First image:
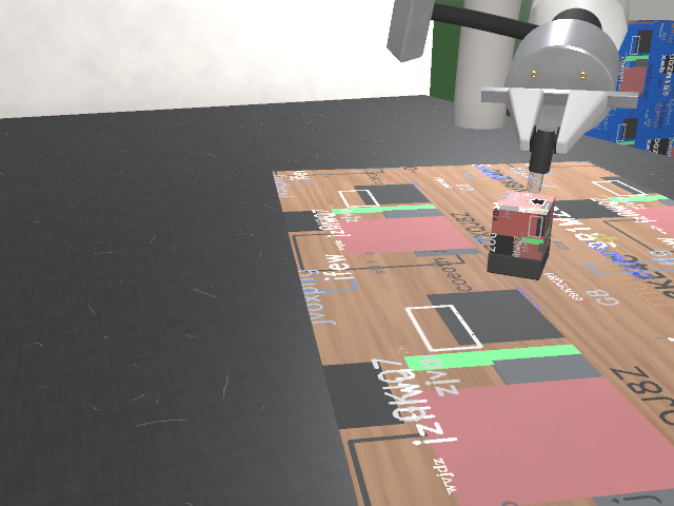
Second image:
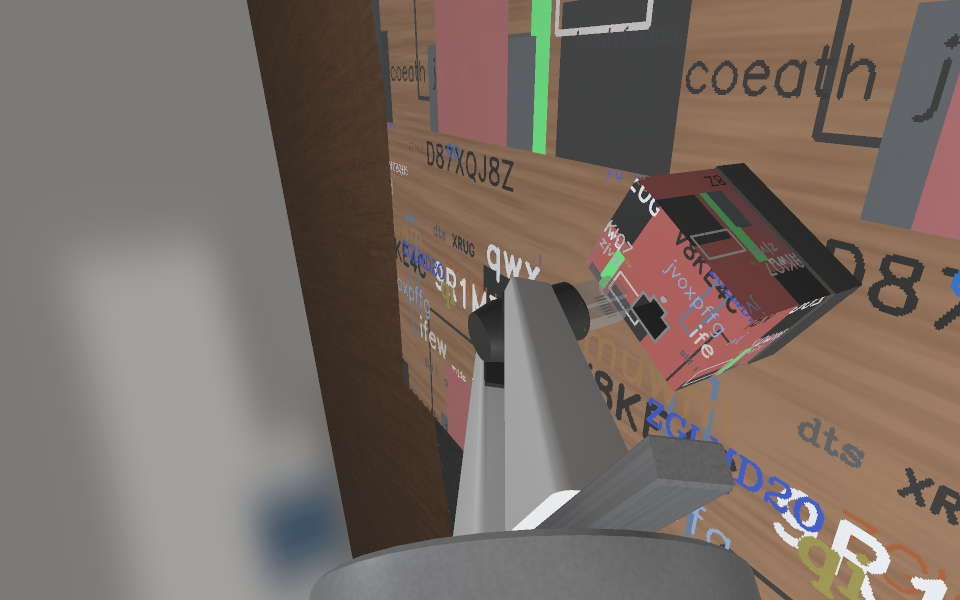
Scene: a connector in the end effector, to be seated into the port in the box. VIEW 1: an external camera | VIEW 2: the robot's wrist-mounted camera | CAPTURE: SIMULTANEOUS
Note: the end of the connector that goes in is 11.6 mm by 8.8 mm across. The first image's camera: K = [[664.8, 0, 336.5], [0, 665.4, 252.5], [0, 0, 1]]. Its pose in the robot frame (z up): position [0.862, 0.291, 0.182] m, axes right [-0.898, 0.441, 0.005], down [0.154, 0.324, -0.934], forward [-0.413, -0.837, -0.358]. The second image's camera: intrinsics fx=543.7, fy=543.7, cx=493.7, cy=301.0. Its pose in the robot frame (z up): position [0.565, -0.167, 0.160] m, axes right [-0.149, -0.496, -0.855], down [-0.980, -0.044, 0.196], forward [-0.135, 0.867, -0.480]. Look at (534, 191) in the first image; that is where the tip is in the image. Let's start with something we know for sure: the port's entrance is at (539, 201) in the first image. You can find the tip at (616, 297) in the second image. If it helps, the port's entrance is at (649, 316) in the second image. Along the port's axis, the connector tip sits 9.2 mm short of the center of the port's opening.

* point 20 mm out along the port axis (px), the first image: (542, 174)
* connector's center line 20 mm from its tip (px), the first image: (540, 163)
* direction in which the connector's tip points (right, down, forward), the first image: [-0.06, 0.92, 0.39]
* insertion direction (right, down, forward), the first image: [-0.01, 0.93, 0.36]
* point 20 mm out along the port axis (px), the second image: (596, 332)
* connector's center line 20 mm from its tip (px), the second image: (557, 314)
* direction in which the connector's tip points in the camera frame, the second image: [0.88, -0.23, 0.42]
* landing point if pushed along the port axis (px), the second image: (640, 291)
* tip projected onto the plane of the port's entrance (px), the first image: (533, 204)
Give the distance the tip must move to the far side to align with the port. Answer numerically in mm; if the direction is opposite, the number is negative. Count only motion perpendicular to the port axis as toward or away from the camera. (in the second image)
-0.6
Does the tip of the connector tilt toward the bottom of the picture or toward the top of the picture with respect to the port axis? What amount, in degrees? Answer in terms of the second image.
1.1° up
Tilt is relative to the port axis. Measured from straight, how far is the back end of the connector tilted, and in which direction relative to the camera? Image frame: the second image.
3.9°, away from the camera
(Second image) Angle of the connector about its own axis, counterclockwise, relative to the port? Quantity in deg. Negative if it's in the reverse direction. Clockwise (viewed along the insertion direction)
0.0
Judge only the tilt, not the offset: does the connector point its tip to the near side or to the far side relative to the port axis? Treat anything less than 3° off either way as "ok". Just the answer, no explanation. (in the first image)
ok
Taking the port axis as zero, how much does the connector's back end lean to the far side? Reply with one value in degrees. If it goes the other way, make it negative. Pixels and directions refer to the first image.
-1.1
